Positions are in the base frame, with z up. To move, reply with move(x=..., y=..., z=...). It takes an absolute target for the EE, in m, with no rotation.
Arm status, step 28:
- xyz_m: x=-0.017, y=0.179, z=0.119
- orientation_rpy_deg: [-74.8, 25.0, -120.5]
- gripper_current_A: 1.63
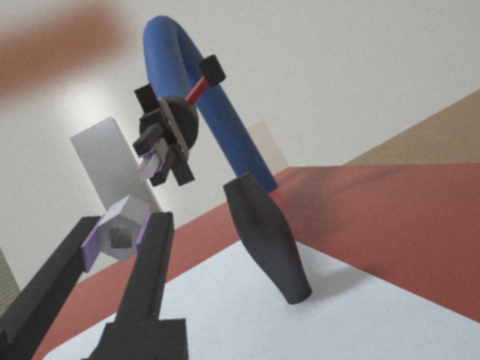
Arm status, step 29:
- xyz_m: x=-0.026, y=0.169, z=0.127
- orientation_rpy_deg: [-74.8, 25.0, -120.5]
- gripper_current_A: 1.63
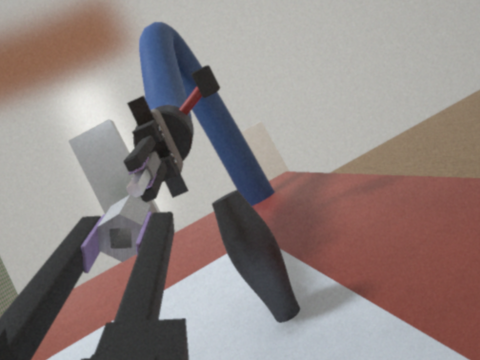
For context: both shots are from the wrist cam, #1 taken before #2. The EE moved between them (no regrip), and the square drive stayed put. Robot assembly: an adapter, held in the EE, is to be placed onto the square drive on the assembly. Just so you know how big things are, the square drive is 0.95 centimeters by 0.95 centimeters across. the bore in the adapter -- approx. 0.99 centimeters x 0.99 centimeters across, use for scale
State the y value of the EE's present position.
0.169 m

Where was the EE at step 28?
x=-0.017, y=0.179, z=0.119

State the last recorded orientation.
[-74.8, 25.0, -120.5]
